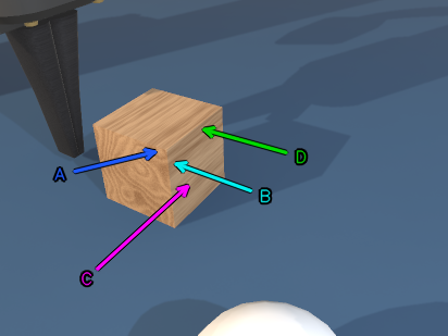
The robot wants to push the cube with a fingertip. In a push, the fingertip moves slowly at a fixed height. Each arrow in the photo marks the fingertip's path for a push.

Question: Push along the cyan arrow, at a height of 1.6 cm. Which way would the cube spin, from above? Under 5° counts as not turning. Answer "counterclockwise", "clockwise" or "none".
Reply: none
